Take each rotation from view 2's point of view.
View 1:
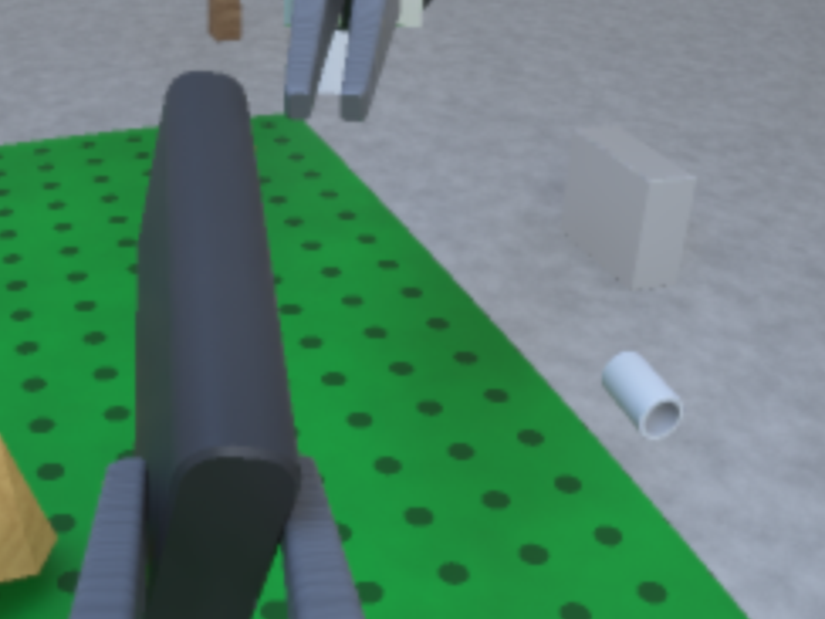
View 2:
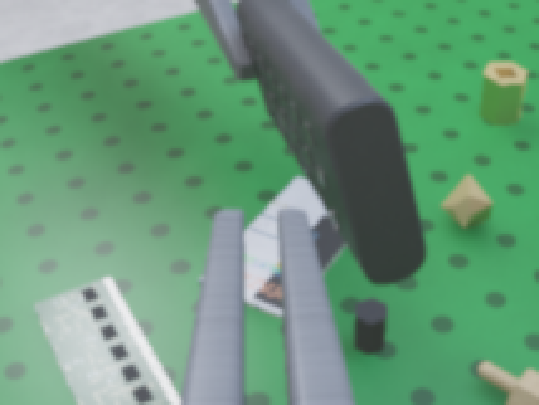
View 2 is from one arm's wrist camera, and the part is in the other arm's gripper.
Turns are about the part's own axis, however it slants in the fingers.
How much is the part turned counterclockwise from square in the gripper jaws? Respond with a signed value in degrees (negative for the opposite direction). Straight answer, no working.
12
